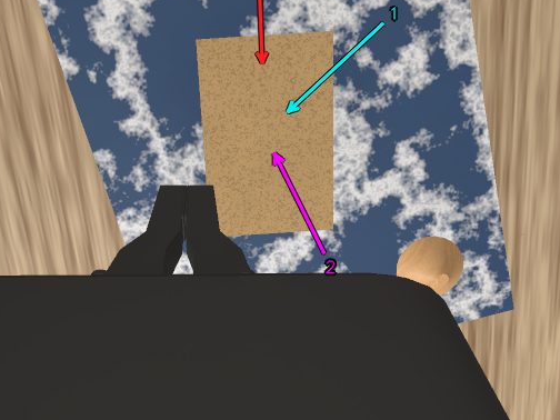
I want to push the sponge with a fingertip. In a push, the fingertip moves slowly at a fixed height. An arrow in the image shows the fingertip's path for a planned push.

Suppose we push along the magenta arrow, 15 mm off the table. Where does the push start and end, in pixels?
From (323, 252) to (274, 154)

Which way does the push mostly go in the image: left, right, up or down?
up

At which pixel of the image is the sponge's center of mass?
(264, 135)

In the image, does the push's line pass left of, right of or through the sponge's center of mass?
Through it

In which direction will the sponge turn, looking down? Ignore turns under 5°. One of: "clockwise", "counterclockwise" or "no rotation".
no rotation
